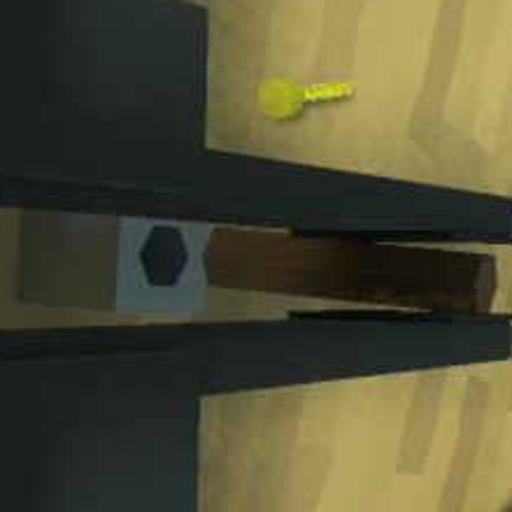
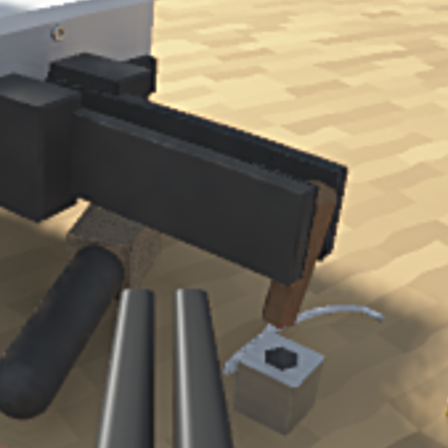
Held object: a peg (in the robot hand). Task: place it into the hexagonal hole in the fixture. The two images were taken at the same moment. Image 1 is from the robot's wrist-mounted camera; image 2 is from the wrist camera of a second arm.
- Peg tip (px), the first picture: (220, 256)
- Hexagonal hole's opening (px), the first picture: (164, 256)
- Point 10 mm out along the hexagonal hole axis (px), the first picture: (223, 260)
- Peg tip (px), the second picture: (278, 316)
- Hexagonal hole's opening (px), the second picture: (281, 358)
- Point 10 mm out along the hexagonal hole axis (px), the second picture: (286, 327)
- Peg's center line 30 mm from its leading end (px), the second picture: (309, 222)
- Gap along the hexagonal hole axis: 11.8 mm
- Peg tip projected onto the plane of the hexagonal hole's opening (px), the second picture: (273, 352)
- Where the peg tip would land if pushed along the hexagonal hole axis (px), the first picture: (149, 251)
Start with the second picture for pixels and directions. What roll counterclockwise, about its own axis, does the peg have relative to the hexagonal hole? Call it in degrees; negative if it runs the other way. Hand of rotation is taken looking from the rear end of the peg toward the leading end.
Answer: 0
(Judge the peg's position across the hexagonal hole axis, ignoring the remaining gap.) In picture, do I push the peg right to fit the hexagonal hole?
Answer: Yes
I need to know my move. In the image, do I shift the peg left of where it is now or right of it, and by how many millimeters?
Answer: Right of it, 2.5 mm
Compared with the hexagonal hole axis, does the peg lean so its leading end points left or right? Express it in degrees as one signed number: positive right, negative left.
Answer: -7
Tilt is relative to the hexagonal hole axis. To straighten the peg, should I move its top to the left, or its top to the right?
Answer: Top to the left
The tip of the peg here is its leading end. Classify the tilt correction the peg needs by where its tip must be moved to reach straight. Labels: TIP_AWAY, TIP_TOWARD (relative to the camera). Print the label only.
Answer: TIP_TOWARD
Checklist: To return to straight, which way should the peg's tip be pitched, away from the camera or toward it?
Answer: The tip should be pitched 6° toward the camera.
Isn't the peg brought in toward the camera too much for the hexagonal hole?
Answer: No
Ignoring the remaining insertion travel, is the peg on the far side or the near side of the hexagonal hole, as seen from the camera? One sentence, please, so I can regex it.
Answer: It is on the far side.
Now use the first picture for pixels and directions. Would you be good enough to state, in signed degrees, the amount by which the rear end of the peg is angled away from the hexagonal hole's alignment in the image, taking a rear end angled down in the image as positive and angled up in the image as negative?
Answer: +2°
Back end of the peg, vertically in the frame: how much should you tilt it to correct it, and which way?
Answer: 2°, up
